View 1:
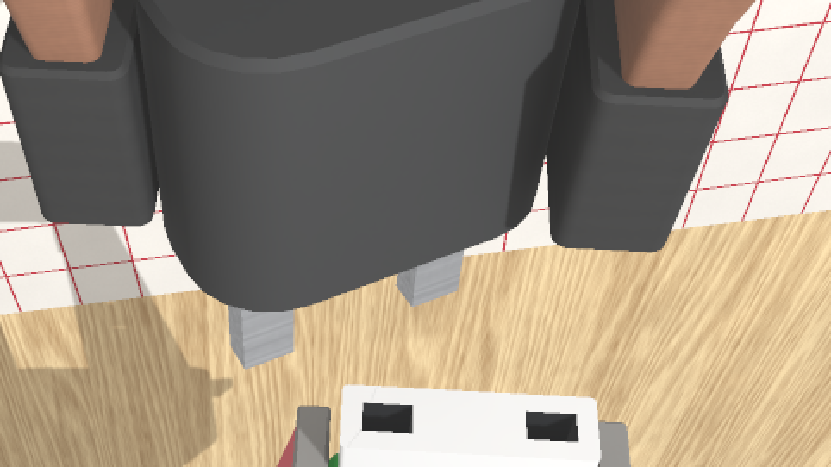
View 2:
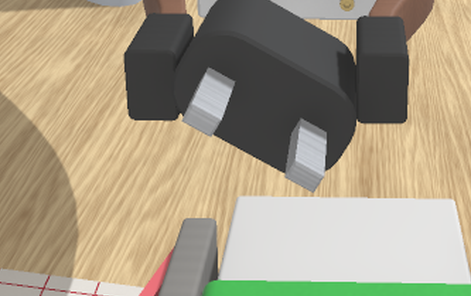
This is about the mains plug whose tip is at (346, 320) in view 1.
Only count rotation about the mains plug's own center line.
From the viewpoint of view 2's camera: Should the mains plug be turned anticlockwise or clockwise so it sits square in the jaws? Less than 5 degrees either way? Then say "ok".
anticlockwise

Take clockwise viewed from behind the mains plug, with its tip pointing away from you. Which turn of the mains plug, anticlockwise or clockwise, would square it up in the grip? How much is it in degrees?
30 degrees clockwise
